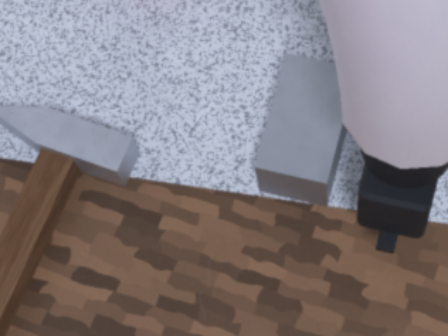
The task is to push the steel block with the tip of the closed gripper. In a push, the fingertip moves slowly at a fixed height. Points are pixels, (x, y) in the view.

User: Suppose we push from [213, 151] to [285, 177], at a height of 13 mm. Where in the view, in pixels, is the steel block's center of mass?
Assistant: [307, 131]

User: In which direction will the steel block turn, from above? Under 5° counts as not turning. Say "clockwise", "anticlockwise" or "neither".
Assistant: anticlockwise
